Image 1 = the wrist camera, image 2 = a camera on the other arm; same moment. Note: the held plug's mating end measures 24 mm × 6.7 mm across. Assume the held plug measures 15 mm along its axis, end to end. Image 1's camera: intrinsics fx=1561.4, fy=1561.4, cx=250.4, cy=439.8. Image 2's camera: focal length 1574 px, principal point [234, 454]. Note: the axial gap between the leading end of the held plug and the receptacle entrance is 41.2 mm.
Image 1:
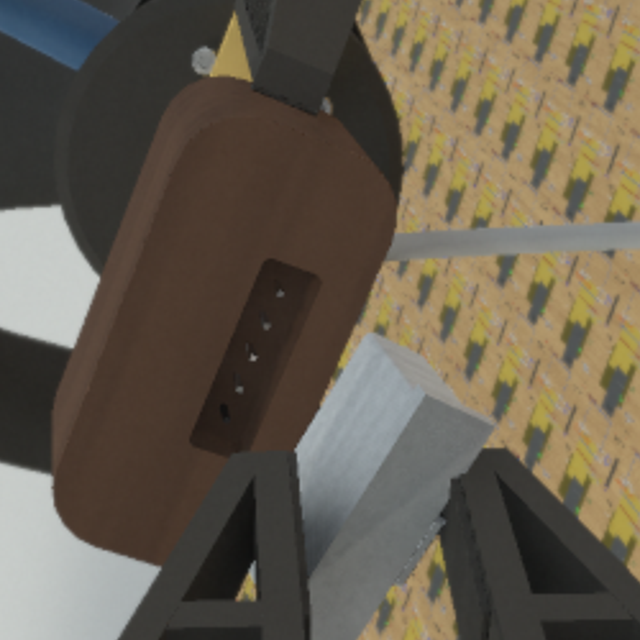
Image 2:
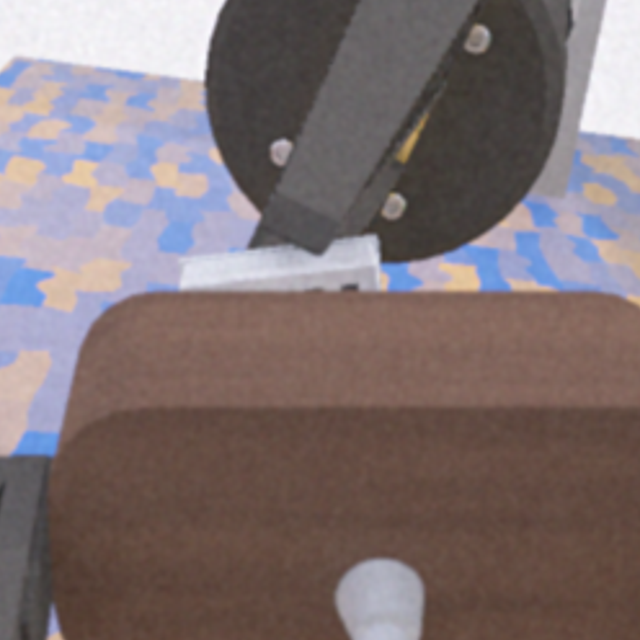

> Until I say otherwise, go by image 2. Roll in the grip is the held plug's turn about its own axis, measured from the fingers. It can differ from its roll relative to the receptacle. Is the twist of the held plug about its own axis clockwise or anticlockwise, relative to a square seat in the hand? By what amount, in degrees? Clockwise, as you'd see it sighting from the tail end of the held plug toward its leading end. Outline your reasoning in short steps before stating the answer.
Across its leading end, its midline runs from [181, 313] to [380, 289]
Square in the fingers, that would run from [188, 262] to [371, 340]
So it's rolled about 31° clockwise
Answer: Clockwise, 31 degrees

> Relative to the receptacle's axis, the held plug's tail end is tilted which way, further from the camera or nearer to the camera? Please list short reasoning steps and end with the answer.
Leading end at [280, 301]
10 mm back along its center line: [280, 283]
If it were straight, that would be at [278, 273]
The difference has a component of 10.5 px further from the camera
At about 7.51 px/mm, that's 10.5 / 7.51 = 1.4 mm
Its tail end leans asin(1.4 / 10) = 8° that way, so its leading end points nearer to the camera
Answer: Further

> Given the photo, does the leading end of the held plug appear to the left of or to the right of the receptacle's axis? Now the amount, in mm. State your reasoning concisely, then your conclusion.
Leading end at [280, 301], receptacle at [358, 457]
Gap along the axis ≈ 41.2 mm
Pushed straight in, it lands at [291, 455]
Its miss has a component of 66.2 px to the left
Scale that way ≈ 10.38 px/mm
Offset = 66.2 / 10.38 = 6.4 mm
Answer: Left, 6.4 mm

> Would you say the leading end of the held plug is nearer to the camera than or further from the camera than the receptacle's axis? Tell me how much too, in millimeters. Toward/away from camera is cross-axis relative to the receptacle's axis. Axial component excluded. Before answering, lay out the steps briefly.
Image 2: leading end at [280, 301], receptacle at [358, 457]
Image 1: leading end at [329, 453], receptacle at [254, 362]
Let g be the gap along the axis, d the offset away from image 2's camera, and s the offset to the right in image 2
s ≈ -6.4 mm
In image 2 it looks 19.8 mm out along the axis: 0.45 g - 0.89 d - 0.04 s = 19.8
In image 1 it looks 10.0 mm out along the axis: 0.36 g + 0.68 d + 0.64 s = 10.0
Solving: g = 41.2 mm, d = -1.1 mm
Answer: Nearer, 1.1 mm

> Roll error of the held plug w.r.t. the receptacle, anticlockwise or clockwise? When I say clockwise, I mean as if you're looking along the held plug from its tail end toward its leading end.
Clockwise
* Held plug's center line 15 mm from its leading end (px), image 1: [378, 535]
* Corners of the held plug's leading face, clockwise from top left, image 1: [367, 328], [427, 357], [294, 569], [234, 545]
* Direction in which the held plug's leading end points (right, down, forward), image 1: [-0.23, -0.45, 0.87]
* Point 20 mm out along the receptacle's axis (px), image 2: [345, 374]
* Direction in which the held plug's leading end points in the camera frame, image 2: [-0.03, 0.32, -0.95]
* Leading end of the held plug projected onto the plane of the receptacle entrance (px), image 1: [273, 312]

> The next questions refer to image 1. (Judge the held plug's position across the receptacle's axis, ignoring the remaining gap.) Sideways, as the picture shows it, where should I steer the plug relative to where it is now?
Further left

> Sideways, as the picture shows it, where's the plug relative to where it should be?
Too far right
